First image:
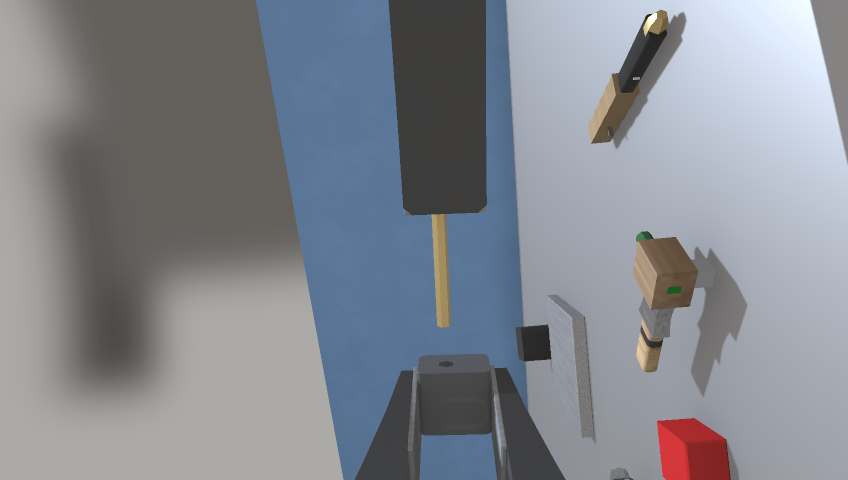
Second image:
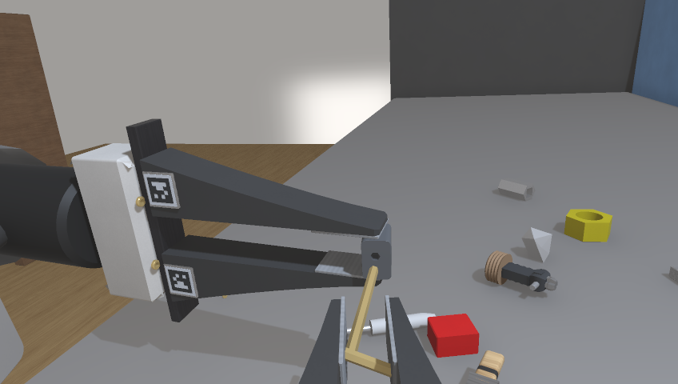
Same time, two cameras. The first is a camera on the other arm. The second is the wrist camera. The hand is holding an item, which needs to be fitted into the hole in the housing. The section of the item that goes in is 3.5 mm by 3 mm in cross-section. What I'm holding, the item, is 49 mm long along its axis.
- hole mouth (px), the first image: (446, 364)
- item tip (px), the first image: (444, 325)
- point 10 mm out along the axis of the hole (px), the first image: (444, 325)
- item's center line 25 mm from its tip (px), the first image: (439, 227)
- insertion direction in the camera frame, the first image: [0.05, 0.98, 0.17]
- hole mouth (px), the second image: (375, 256)
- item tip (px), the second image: (374, 269)
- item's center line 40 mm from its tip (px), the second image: (354, 339)
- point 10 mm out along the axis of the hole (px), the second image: (374, 269)
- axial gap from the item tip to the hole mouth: 10.0 mm
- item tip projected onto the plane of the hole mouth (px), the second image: (375, 256)
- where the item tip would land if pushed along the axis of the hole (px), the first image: (445, 364)
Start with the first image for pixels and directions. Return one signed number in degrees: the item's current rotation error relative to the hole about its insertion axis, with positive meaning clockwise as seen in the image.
18
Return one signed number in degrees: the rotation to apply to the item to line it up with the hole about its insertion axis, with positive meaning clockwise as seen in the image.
-18
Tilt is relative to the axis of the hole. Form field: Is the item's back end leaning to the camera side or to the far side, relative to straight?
The back end leans 6° to the camera side.
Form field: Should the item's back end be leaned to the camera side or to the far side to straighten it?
The back end should be leaned 6° to the far side.
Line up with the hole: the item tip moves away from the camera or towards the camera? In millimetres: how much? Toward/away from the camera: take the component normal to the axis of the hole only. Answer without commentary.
0.0 mm
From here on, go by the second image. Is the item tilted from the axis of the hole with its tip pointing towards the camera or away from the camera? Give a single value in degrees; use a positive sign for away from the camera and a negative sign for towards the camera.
0
